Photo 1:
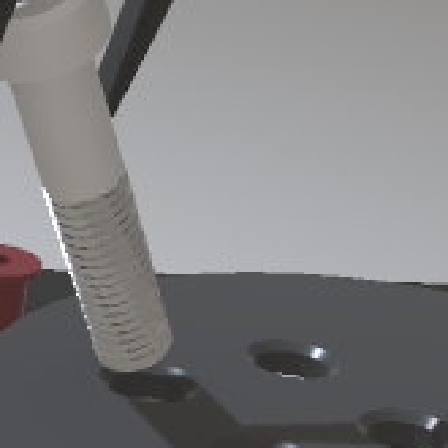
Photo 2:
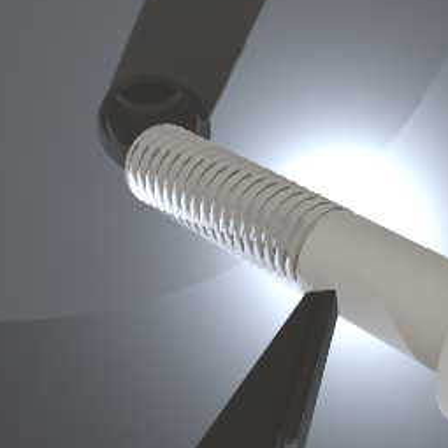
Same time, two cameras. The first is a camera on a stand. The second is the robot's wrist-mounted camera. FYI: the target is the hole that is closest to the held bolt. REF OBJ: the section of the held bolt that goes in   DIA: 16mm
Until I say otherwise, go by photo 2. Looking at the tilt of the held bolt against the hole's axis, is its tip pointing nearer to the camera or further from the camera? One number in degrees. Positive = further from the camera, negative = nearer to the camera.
-2
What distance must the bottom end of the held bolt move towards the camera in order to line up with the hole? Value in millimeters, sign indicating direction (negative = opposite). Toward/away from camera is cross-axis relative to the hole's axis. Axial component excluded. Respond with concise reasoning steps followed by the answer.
Photo 2: tip at (161, 164), hole at (155, 128)
Photo 1: tip at (134, 344), hole at (148, 380)
Let g be the gap along the axis, d the offset away from photo 2's camera, and s the offset to the right in photo 2
s ≈ 0.0 mm
In photo 2 it looks 6.4 mm out along the axis: 0.35 g + 0.94 d = 6.4
In photo 1 it looks 6.6 mm out along the axis: 0.92 g + 0.21 d - 0.33 s = 6.6
Solving: g = 6.1 mm, d = 4.5 mm
So: +4.5
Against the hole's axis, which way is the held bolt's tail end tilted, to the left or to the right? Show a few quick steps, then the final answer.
Tip at (161, 164)
50 mm back along its center line: (352, 266)
If it were straight, that would be at (186, 305)
The difference has a component of 174.6 px to the right
At about 6.92 px/mm, that's 174.6 / 6.92 = 25.2 mm
Its tail end leans asin(25.2 / 50) = 30° that way, so its tip points to the left
So: right
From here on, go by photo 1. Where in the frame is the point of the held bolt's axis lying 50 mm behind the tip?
(77, 156)
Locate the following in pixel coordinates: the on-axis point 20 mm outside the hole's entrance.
(162, 287)
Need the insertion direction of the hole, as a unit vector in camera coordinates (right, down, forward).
[-0.16, 0.94, 0.29]
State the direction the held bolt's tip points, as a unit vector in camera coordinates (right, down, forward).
[0.15, 0.74, 0.66]
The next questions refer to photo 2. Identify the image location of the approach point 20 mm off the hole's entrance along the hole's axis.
(162, 170)
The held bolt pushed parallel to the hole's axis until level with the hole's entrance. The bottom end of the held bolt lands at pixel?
(159, 151)
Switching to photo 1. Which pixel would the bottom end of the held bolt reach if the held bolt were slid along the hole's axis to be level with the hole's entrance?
(130, 373)
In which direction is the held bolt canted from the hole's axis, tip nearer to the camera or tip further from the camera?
further
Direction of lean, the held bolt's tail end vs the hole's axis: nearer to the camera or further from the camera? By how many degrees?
nearer, 25°
